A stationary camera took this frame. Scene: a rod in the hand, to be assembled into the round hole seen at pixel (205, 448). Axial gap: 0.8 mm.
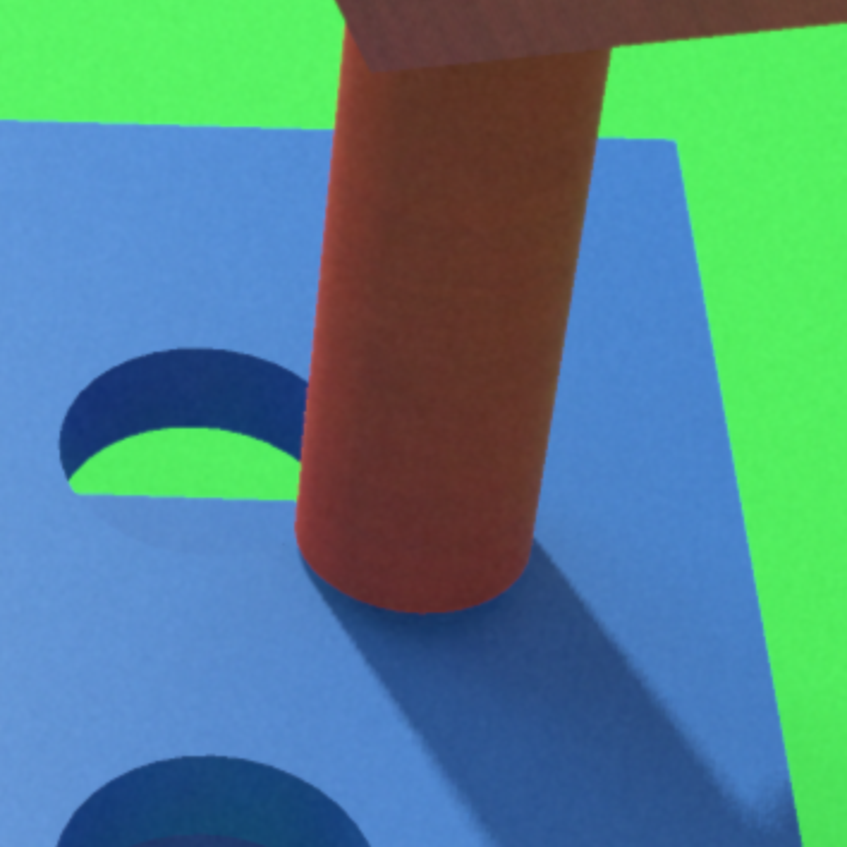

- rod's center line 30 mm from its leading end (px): [463, 143]
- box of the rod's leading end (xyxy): [295, 457, 530, 612]
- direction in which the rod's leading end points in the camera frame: [0.00, 0.76, 0.65]
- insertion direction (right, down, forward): [0.00, 0.70, 0.72]
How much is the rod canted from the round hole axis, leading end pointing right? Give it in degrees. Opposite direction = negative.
1
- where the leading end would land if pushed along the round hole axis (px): [411, 541]
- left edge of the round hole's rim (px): [60, 430]
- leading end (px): [412, 532]
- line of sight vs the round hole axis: 45°
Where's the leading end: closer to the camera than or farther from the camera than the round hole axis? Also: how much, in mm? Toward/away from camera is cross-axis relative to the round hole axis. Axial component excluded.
closer, 6 mm
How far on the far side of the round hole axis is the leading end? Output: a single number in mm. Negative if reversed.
-6
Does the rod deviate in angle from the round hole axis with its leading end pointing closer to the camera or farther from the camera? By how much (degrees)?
closer, 5°
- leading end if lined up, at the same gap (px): [206, 440]
